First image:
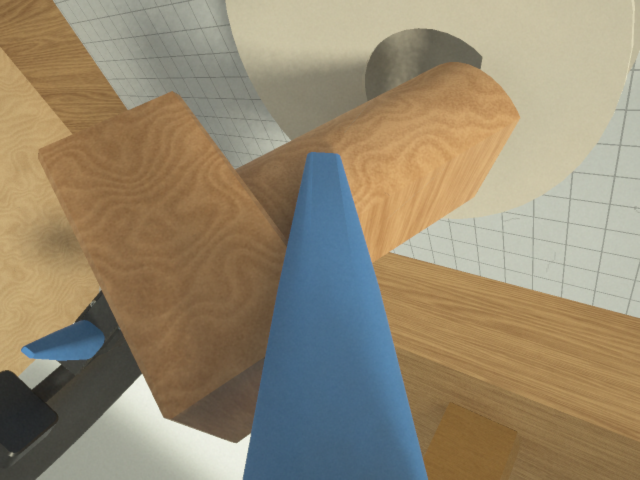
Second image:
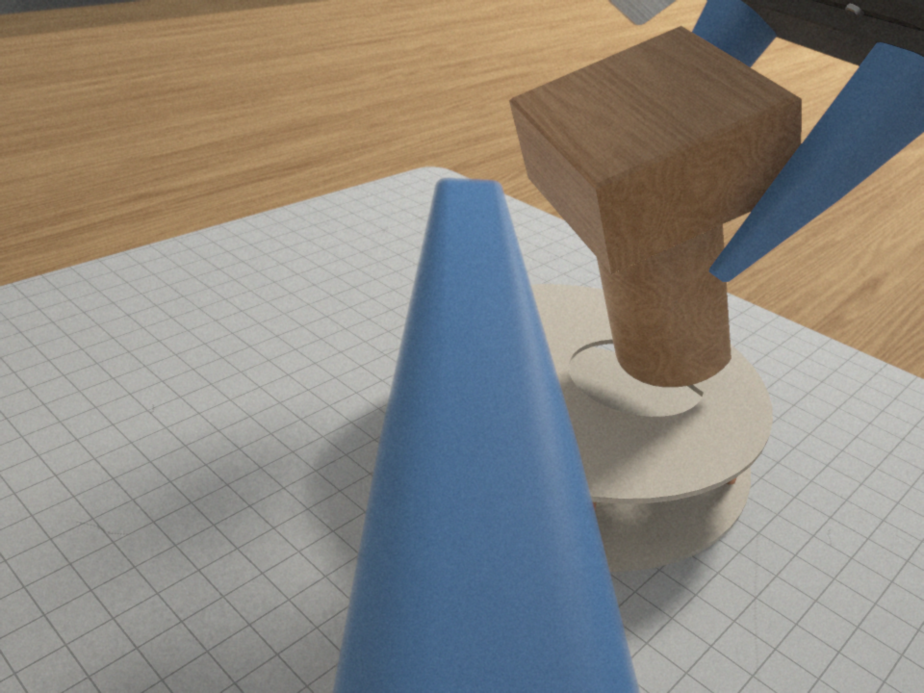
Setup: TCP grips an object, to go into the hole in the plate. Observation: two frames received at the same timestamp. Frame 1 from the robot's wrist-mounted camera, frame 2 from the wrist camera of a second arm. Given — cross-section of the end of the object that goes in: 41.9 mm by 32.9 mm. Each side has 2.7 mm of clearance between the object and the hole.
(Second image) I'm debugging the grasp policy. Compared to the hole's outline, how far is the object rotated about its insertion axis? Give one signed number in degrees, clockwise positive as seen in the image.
13°
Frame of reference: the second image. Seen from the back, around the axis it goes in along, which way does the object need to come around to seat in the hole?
Counterclockwise
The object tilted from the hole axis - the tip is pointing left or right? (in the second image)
Right
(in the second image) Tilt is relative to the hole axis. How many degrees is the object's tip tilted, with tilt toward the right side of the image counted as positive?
15°
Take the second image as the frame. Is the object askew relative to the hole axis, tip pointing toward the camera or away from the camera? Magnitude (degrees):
Away, 17°
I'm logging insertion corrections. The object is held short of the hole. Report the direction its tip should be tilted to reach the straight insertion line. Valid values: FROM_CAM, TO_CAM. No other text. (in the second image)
TO_CAM
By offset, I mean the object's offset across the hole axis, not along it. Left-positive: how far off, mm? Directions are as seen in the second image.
-10.4 mm
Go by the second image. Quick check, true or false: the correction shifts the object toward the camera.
True
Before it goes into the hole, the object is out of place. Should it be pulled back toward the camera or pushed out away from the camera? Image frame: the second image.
Pulled back
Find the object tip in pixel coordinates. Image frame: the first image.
[464, 135]
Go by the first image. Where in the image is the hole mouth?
[427, 104]
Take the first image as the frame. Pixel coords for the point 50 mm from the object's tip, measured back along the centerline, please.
[322, 218]
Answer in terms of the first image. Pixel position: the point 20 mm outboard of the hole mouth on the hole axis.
[397, 141]
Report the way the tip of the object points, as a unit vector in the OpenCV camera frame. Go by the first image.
[0.82, -0.50, 0.28]
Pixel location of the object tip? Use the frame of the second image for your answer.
[674, 343]
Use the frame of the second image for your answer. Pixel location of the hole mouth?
[635, 375]
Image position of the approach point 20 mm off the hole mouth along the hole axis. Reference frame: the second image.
[646, 326]
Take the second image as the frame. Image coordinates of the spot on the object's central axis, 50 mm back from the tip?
[660, 232]
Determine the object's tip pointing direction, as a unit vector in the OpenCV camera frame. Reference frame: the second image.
[0.26, 0.69, 0.67]
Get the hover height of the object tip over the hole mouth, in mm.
9.2 mm
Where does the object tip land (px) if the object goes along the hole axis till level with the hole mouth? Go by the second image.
[669, 364]
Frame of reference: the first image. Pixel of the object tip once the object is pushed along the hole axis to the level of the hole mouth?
[476, 117]
